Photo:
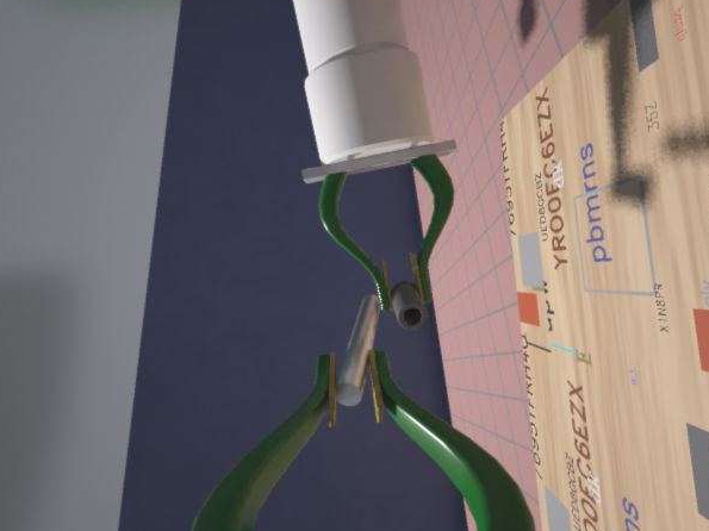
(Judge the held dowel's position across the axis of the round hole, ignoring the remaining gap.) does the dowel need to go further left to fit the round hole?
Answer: no

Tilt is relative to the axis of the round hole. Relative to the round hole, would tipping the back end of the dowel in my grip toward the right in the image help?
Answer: Yes

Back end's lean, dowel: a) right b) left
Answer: b

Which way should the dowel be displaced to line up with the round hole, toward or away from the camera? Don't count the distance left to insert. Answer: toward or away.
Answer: away

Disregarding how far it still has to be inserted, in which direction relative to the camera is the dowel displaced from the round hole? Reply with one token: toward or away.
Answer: toward
